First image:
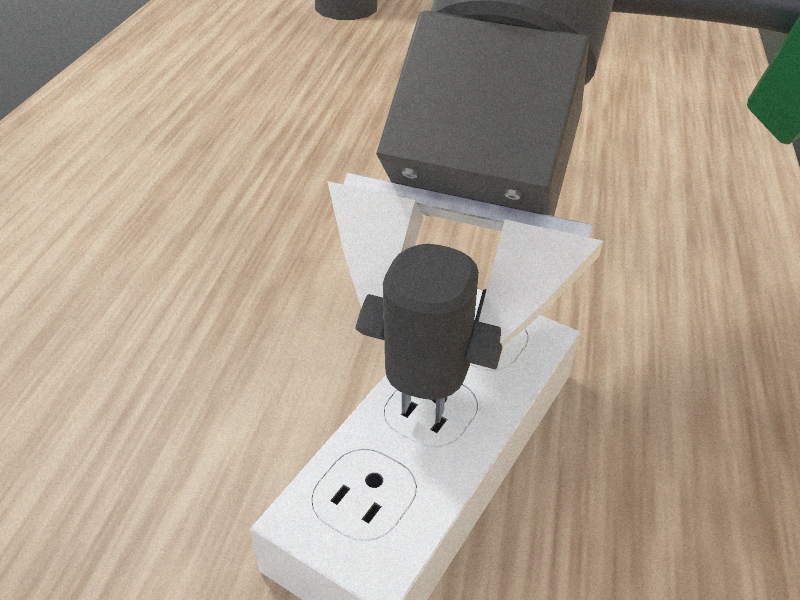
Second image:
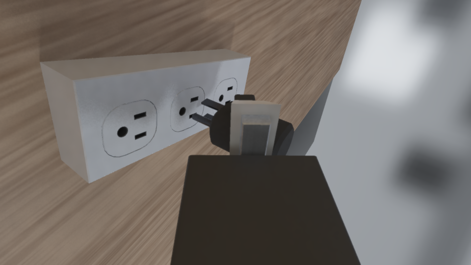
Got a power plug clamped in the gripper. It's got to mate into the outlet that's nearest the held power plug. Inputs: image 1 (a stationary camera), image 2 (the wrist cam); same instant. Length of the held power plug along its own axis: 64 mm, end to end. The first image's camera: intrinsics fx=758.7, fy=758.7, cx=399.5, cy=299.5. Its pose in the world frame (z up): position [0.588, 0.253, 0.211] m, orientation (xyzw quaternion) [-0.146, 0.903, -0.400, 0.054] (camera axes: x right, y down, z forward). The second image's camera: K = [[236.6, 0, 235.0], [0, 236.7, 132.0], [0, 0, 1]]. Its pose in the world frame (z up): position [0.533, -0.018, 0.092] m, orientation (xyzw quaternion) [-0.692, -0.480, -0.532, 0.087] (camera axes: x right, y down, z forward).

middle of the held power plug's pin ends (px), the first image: x=427, y=401
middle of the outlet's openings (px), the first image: x=431, y=407
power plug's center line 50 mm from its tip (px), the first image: x=430, y=303
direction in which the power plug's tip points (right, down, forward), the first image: [0.01, 0.71, 0.70]
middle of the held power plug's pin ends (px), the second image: x=199, y=111
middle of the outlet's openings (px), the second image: x=188, y=109
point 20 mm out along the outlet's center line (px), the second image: x=211, y=119
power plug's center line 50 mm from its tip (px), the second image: x=263, y=140
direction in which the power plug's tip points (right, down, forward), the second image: [-0.84, -0.38, 0.38]
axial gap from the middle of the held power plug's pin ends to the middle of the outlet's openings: 7.0 mm
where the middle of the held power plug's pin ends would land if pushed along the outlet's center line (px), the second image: x=191, y=108
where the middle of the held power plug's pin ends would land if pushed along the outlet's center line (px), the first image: x=426, y=413

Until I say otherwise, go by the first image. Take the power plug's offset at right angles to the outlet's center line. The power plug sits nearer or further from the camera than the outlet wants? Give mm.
Nearer, 2.8 mm.

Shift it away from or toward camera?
Away

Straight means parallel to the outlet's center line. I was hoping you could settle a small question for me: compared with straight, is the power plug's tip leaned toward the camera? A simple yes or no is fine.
No

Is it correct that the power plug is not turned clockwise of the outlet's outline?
Yes

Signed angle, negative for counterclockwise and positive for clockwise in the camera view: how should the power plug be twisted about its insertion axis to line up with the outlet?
13°

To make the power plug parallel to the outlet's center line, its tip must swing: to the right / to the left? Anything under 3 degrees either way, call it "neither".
neither

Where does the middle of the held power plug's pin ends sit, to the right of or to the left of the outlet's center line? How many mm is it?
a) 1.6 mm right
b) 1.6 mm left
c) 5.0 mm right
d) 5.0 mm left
b

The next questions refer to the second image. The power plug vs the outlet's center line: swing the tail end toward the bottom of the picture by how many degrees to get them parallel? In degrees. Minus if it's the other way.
1
